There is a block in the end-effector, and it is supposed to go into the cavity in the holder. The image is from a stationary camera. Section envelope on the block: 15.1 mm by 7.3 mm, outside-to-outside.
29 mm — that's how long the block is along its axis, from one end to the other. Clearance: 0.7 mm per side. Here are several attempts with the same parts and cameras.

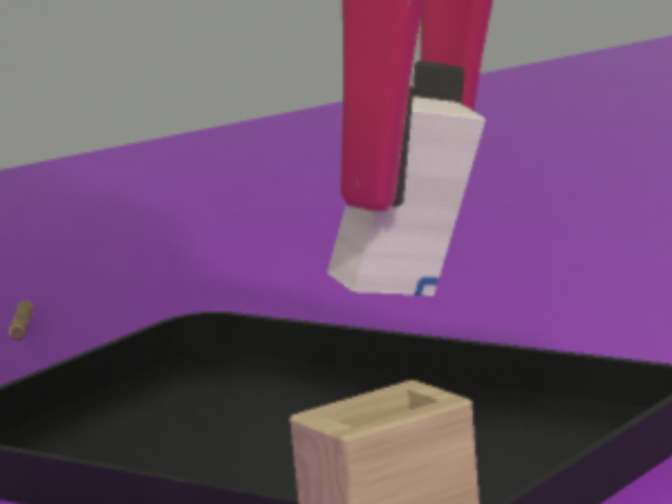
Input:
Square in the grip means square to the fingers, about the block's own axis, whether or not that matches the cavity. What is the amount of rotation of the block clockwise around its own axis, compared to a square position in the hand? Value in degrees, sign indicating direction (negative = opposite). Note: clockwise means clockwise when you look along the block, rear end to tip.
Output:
30
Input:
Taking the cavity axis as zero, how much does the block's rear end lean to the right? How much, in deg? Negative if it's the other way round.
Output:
20
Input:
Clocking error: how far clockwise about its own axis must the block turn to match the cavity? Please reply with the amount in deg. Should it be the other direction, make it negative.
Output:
-1
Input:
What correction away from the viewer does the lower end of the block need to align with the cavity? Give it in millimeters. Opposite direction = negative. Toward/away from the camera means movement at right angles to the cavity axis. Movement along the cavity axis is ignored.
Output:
1
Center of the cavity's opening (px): (380, 408)

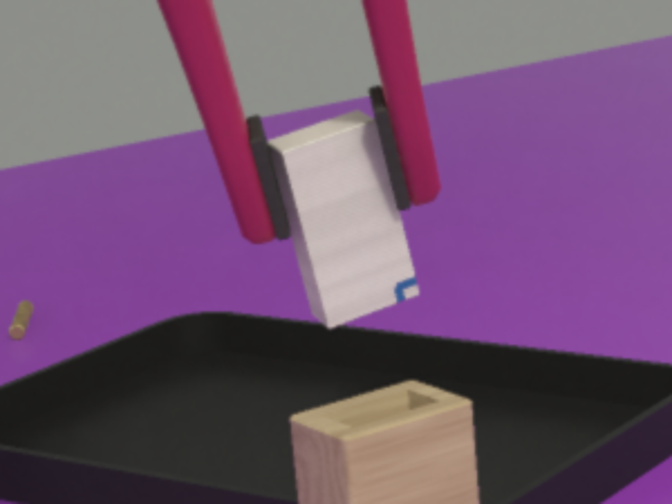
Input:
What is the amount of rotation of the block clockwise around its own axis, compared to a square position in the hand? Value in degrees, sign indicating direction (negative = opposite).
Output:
-18
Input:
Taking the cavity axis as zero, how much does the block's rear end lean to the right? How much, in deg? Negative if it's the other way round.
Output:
-9
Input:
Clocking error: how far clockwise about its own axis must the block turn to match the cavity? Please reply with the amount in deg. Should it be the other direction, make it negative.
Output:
-14
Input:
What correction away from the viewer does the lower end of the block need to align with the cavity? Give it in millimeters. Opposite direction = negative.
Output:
-2
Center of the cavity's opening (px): (380, 408)

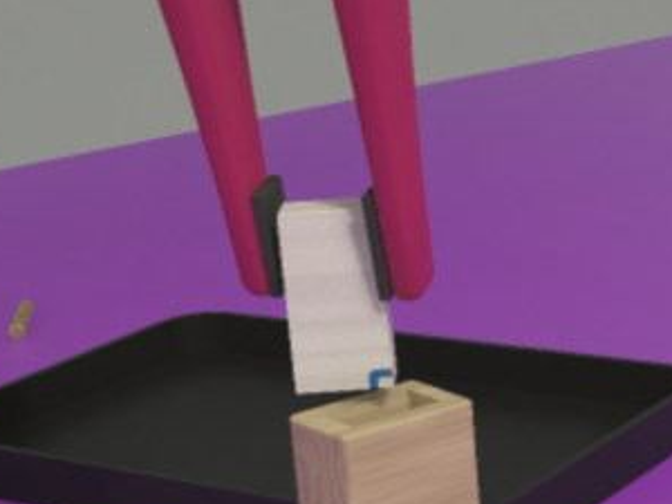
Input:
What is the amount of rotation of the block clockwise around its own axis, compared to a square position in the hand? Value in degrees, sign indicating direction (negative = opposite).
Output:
-20
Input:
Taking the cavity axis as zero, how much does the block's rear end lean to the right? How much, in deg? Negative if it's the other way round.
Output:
0
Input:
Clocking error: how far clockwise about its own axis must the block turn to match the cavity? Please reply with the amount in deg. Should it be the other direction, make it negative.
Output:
-38
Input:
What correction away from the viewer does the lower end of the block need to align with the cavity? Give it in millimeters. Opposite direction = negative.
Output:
-5
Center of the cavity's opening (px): (380, 408)

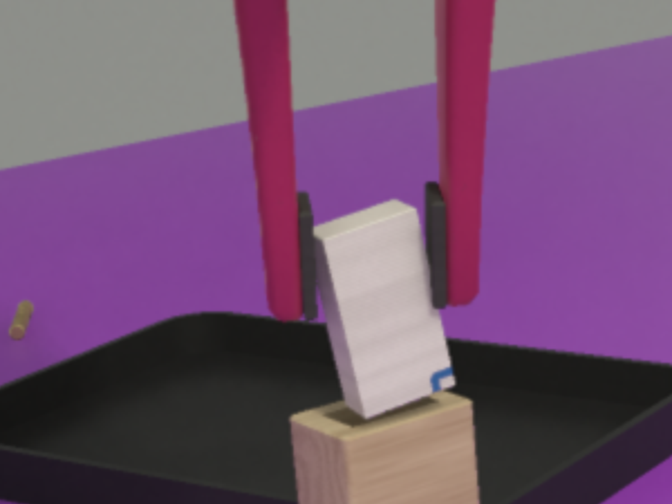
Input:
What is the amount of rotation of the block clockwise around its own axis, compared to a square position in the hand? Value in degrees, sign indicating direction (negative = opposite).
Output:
-18
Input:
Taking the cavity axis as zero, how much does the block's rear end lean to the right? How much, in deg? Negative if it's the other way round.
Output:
-8
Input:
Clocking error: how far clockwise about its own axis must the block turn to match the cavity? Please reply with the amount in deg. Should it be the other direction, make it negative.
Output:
-11
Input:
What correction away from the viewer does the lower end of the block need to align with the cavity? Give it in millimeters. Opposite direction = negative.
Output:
5
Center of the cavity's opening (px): (380, 408)

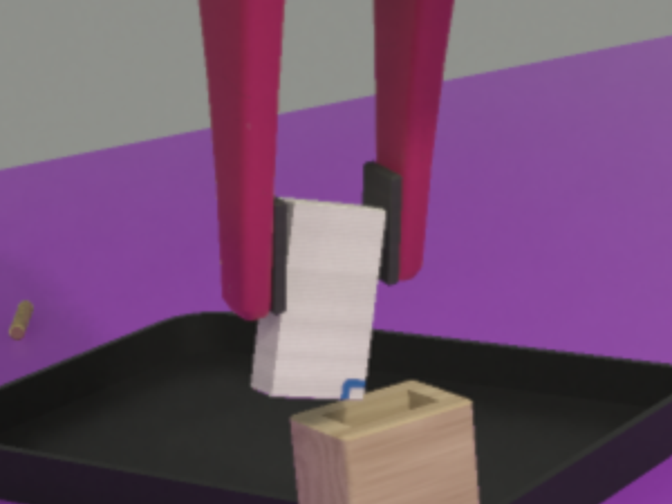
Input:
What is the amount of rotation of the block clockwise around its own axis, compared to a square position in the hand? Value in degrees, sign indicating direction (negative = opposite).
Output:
7
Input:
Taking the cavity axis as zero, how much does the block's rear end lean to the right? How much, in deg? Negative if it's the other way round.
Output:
12
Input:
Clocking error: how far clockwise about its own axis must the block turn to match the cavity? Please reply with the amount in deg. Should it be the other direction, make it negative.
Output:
-7
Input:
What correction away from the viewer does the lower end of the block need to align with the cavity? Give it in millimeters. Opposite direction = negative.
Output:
7
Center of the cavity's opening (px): (380, 408)

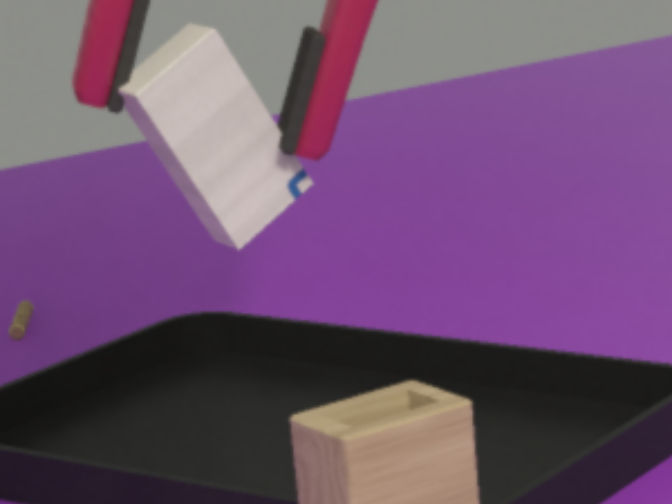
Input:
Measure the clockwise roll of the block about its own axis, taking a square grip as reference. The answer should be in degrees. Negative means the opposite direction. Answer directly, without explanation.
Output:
-30
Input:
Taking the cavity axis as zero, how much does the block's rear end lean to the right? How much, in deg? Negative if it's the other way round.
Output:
-24
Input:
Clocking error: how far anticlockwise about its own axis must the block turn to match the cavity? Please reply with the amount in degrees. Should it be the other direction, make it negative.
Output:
2
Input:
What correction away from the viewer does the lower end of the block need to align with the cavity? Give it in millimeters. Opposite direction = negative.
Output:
5
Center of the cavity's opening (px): (380, 408)

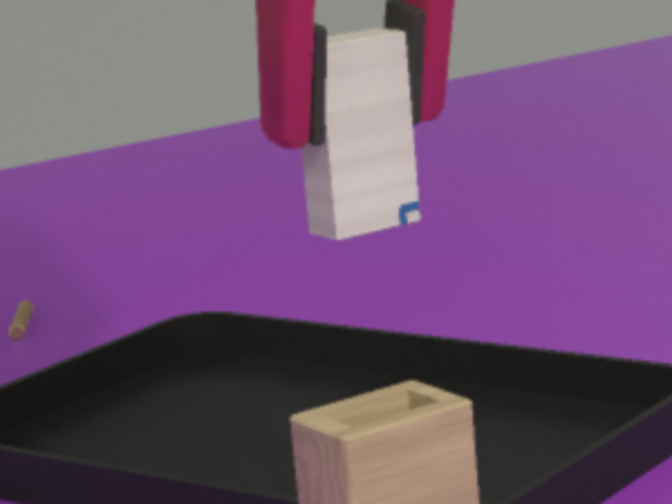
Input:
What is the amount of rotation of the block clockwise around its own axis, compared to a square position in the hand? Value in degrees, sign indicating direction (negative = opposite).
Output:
0
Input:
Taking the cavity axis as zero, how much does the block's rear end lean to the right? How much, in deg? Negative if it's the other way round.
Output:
0
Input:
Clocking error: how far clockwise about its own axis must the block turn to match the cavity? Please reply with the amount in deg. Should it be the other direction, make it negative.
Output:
0
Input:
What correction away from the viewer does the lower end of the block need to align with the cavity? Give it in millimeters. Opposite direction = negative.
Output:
0
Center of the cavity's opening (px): (380, 408)

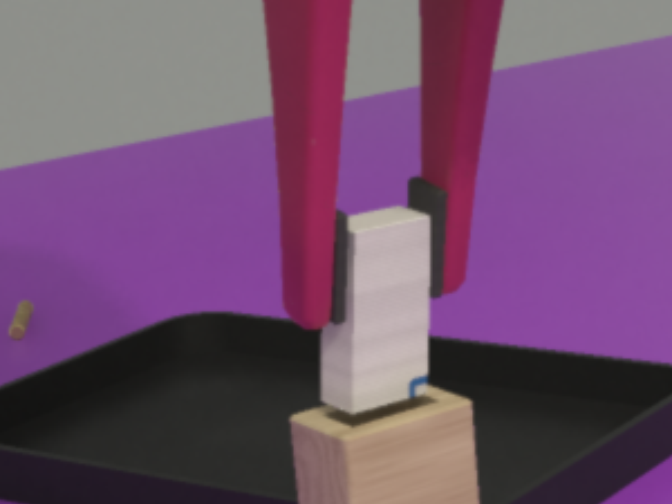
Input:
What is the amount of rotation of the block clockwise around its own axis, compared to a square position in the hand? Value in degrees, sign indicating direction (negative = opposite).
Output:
-6
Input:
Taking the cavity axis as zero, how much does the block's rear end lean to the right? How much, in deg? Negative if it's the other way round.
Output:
6
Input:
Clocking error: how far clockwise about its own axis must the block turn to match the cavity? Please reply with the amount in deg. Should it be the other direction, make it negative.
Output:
6
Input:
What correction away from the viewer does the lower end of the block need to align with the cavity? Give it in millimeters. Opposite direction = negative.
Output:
-1
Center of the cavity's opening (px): (380, 408)
